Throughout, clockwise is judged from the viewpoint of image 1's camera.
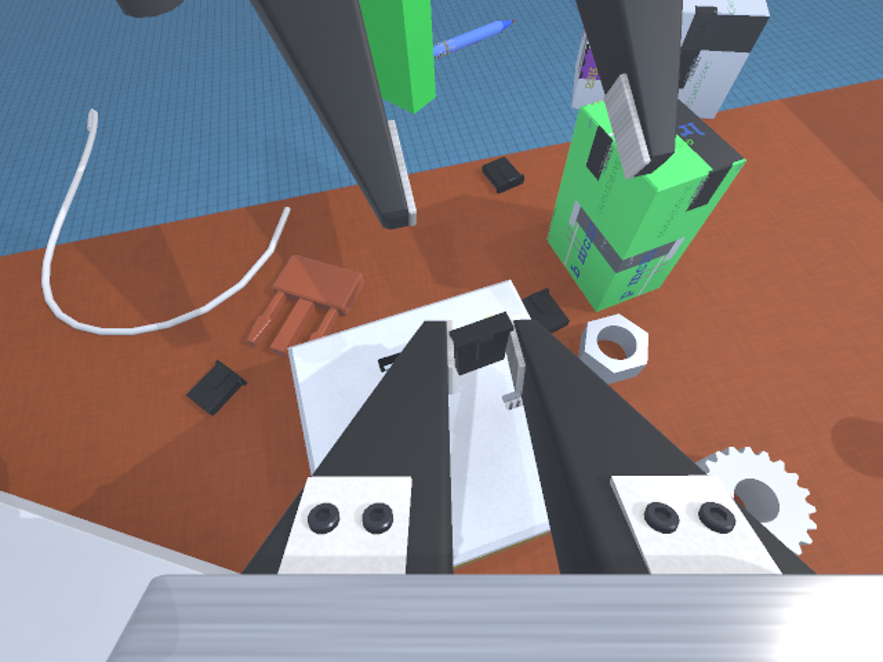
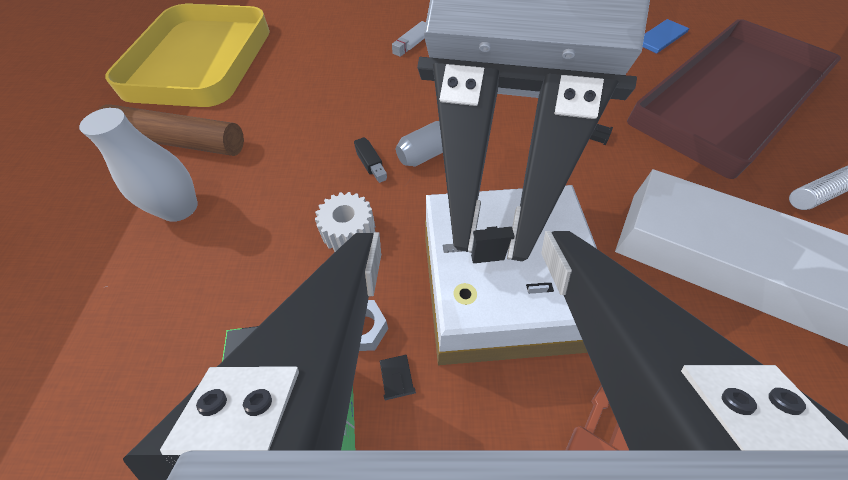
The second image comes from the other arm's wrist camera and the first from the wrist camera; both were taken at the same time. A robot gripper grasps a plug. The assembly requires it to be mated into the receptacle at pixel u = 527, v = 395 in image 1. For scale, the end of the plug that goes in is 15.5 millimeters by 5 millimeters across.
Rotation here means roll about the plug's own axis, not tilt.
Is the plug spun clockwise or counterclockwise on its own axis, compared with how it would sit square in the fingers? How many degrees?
Counterclockwise, 20°

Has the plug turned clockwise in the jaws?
No

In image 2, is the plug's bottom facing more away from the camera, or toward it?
Away
